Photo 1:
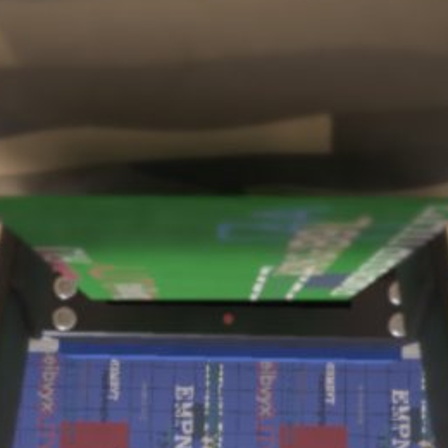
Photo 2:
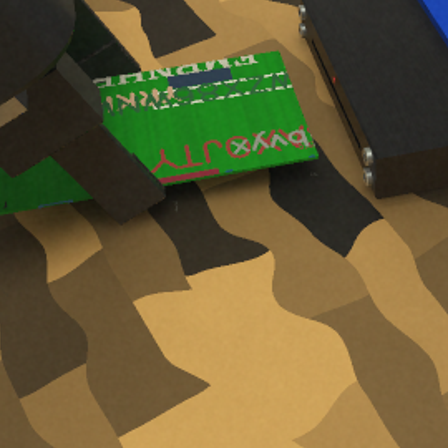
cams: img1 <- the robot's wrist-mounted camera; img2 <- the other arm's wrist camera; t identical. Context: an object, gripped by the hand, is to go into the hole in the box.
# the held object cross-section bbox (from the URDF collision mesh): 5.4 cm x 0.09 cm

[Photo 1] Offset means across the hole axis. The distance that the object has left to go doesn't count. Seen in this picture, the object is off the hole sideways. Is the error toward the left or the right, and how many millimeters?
Toward the left, 2 mm

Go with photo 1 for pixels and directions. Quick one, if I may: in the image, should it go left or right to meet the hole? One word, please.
right

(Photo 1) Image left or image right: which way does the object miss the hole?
Image left
